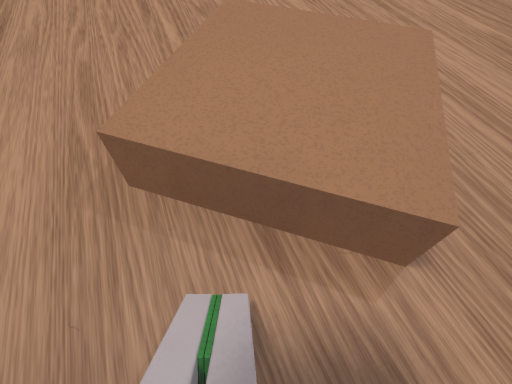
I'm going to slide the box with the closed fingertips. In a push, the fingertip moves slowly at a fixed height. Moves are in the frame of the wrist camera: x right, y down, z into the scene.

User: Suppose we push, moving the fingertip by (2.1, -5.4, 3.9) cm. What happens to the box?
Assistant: It slides along with almost no turn.
